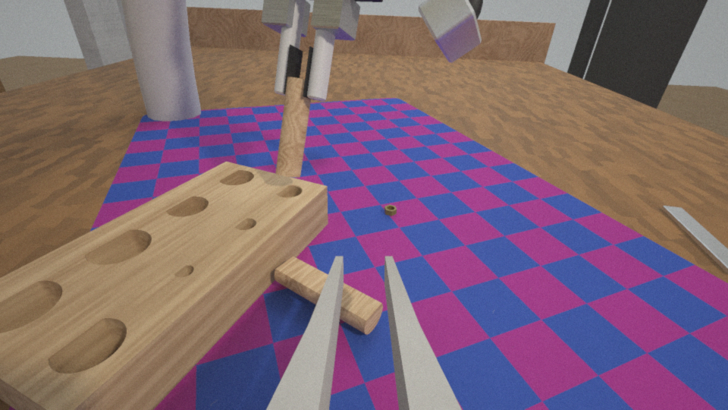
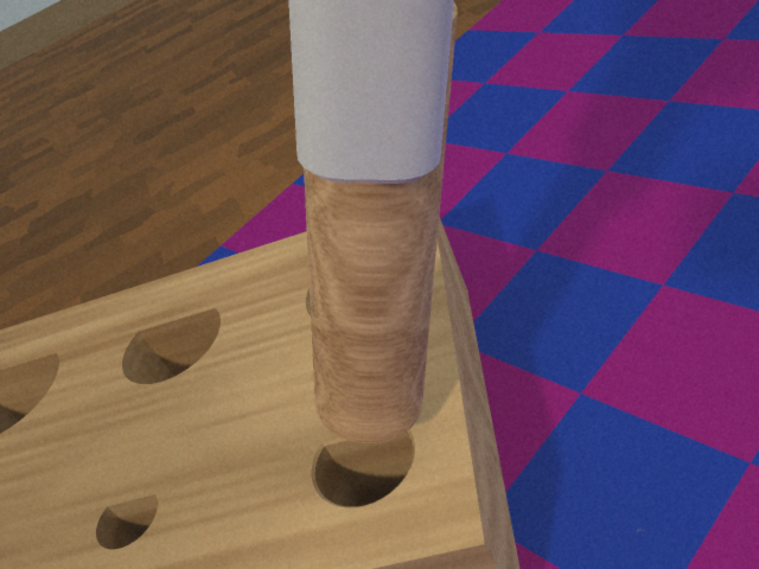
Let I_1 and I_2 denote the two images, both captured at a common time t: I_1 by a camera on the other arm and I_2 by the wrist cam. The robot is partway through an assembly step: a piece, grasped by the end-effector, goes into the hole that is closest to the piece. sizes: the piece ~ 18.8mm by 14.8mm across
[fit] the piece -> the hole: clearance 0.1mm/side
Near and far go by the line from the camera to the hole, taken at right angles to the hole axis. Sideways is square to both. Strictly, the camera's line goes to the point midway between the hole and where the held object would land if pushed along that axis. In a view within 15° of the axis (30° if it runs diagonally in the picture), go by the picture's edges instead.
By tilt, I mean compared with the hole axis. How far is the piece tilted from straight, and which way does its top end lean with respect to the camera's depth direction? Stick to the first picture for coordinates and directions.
18 degrees, top end away from the camera
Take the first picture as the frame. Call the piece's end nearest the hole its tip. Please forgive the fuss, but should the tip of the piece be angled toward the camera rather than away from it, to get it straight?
No
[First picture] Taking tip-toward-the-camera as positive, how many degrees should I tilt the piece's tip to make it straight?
-18 degrees
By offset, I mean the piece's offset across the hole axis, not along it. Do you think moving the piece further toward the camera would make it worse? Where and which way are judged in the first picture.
No
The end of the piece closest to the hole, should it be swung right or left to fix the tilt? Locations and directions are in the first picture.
It should be swung right.
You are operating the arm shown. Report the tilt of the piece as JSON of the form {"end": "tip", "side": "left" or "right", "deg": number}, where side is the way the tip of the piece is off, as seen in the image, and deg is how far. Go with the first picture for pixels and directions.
{"end": "tip", "side": "left", "deg": 12}
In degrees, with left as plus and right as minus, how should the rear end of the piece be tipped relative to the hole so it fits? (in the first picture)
+12°
